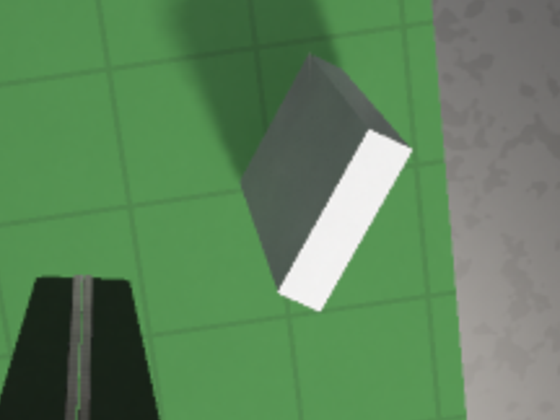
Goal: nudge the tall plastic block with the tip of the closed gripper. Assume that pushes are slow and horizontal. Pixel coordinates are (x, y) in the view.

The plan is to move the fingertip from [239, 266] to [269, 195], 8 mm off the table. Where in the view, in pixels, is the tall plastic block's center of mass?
[313, 168]

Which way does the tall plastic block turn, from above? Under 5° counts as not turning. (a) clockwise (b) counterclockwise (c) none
c
